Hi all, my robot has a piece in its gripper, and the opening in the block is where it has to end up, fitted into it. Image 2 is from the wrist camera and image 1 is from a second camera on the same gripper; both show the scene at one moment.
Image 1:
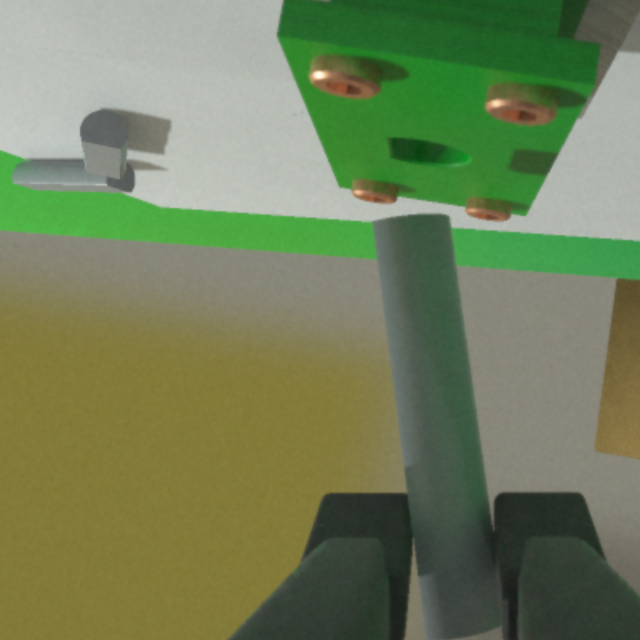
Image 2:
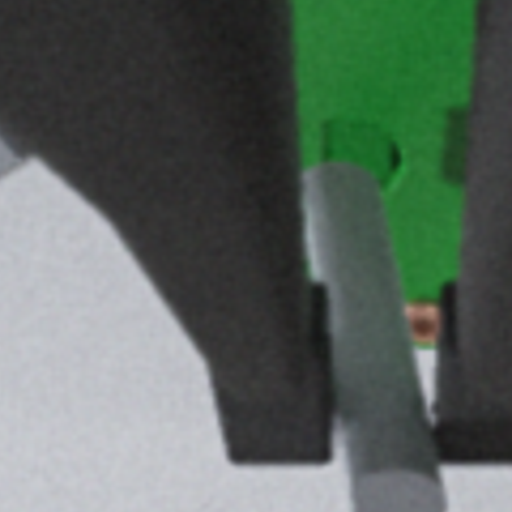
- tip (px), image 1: [402, 223]
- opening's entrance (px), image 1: [420, 152]
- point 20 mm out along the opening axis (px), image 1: [392, 326]
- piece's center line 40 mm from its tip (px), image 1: [450, 586]
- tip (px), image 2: [333, 201]
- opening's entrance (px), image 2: [353, 159]
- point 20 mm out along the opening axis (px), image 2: [319, 268]
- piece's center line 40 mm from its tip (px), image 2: [380, 476]
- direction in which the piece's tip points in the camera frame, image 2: [-0.13, -0.78, 0.61]
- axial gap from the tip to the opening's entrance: 8.4 mm
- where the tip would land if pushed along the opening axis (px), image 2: [346, 158]
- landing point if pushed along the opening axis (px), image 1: [414, 151]
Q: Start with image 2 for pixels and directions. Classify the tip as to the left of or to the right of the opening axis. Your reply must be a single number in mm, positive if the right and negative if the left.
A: -0.7
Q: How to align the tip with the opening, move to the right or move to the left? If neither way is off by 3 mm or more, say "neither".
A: neither
